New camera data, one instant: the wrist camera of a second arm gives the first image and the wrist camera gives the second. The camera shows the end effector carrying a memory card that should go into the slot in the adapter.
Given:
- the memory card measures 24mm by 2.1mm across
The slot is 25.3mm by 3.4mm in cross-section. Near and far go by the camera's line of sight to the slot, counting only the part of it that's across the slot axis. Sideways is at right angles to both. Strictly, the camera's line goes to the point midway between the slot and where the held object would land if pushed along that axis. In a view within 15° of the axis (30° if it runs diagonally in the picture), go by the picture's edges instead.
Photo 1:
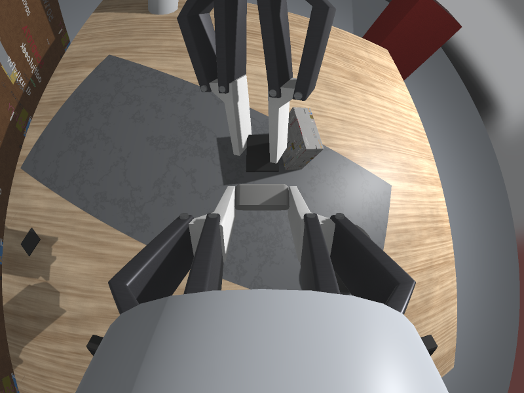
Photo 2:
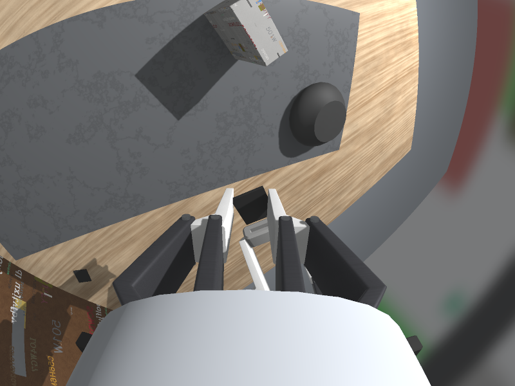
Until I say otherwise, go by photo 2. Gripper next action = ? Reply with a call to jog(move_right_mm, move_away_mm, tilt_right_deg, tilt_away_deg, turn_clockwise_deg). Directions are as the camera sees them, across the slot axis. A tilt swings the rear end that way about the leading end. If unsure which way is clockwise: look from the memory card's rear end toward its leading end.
jog(0.0, 0.5, 0, 0, 0)

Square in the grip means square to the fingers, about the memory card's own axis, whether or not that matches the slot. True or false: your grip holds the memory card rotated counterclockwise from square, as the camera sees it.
True

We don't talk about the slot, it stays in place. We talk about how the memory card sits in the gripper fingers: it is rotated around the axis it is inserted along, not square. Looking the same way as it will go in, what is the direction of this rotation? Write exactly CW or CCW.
CCW
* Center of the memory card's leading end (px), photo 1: (262, 171)
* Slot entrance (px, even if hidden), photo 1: (262, 186)
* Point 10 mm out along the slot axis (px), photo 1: (262, 173)
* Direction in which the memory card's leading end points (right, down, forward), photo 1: [0.01, 0.95, -0.32]
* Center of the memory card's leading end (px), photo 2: (260, 218)
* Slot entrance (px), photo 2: (264, 225)
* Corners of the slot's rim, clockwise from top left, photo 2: (249, 229), (278, 218), (279, 221), (250, 232)
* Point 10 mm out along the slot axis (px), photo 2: (260, 218)
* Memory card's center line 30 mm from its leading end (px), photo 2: (247, 194)
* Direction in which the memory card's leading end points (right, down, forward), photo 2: [0.31, 0.62, 0.72]
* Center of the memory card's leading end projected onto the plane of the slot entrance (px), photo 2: (264, 226)
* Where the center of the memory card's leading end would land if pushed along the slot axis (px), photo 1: (262, 185)
